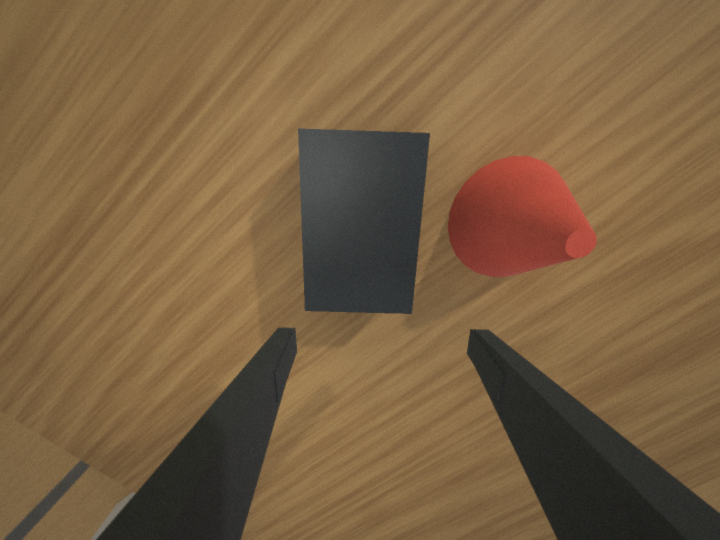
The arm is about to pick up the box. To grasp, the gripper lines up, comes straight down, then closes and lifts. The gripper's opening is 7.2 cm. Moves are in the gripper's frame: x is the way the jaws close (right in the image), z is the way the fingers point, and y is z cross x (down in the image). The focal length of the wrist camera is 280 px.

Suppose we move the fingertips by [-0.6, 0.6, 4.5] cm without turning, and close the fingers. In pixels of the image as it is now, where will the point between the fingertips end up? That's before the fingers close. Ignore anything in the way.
[366, 306]

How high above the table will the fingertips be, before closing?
2.9 cm

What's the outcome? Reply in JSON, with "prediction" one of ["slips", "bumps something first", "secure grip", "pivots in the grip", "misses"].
{"prediction": "secure grip"}

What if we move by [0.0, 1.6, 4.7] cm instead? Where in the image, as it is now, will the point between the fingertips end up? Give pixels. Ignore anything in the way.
[375, 319]

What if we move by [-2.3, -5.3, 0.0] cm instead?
[323, 211]

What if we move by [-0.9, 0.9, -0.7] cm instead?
[360, 369]

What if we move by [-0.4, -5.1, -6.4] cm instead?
[402, 285]
